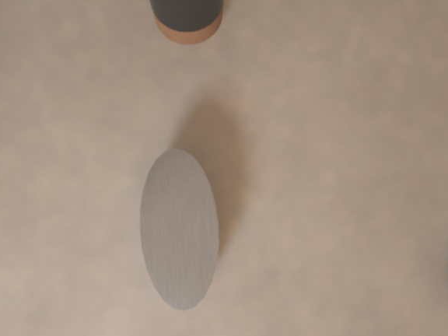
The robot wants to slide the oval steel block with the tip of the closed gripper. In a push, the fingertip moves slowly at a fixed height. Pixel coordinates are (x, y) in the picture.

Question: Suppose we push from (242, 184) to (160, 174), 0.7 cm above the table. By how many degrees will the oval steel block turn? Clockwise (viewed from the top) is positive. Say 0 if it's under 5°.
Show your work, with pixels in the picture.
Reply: In the picture, it goes mostly left.
The center of mass is at (181, 225).
The push's line passes above the center of mass.
Pushing left, above the center of mass, turns it counterclockwise.
Answer: -40
